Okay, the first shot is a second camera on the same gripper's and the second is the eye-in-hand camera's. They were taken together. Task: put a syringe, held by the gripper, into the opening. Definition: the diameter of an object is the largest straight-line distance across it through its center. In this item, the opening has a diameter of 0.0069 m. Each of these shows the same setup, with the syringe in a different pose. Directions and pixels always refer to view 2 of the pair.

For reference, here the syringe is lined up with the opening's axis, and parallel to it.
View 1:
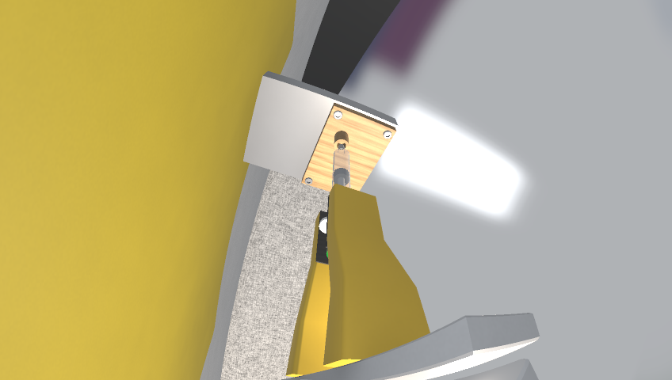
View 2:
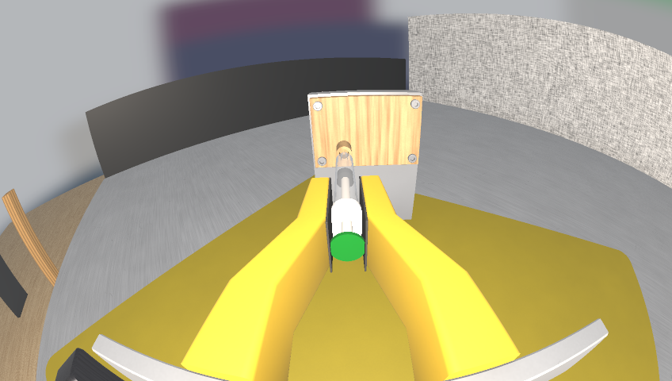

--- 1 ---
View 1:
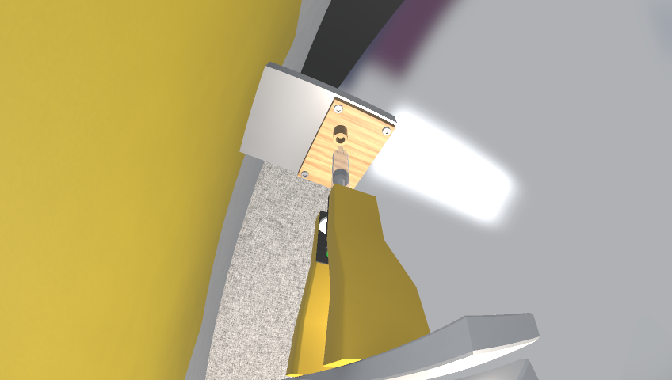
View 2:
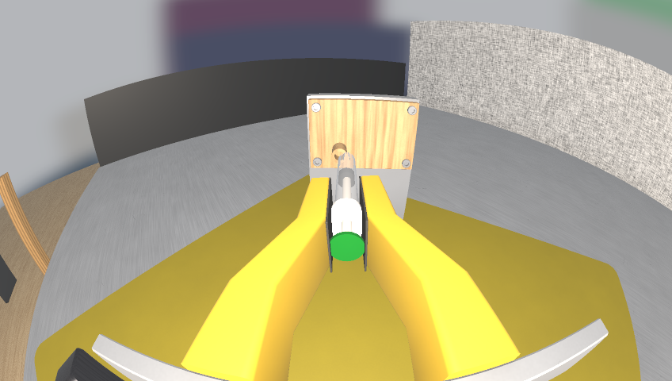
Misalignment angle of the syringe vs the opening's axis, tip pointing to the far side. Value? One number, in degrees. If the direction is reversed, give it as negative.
0
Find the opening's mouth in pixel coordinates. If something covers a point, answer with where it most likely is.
(339, 156)
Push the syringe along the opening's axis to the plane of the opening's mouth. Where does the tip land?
(346, 152)

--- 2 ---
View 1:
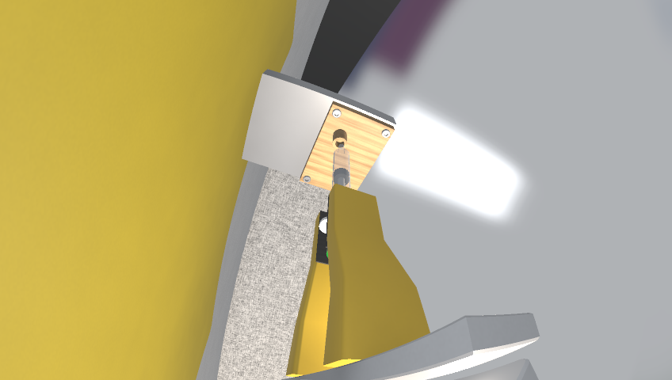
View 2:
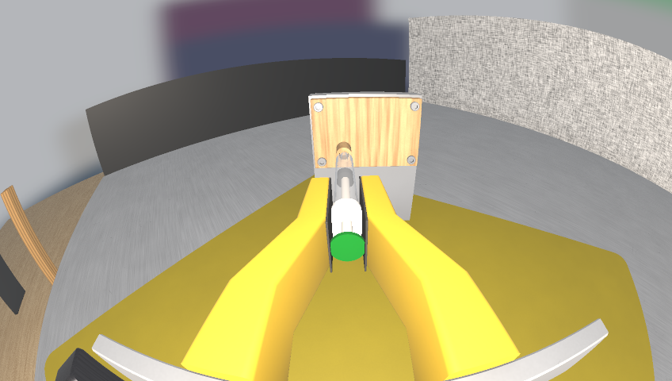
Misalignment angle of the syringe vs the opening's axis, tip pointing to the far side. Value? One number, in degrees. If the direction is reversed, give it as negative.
0
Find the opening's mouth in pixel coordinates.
(343, 155)
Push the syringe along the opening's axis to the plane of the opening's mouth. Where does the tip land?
(344, 153)

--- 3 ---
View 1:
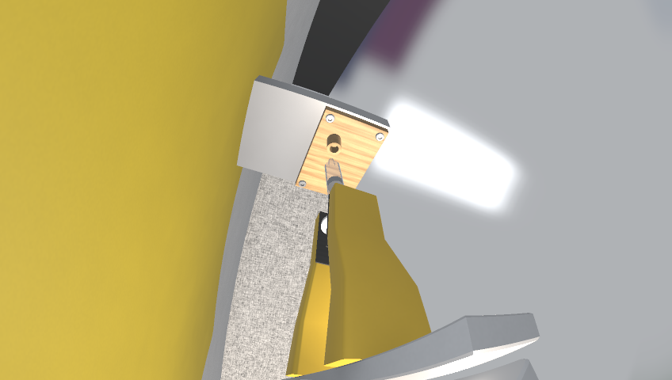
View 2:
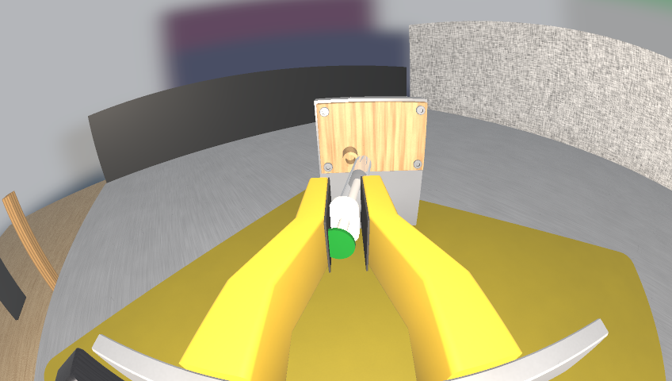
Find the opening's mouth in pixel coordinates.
(350, 159)
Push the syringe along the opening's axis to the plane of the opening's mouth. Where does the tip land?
(364, 157)
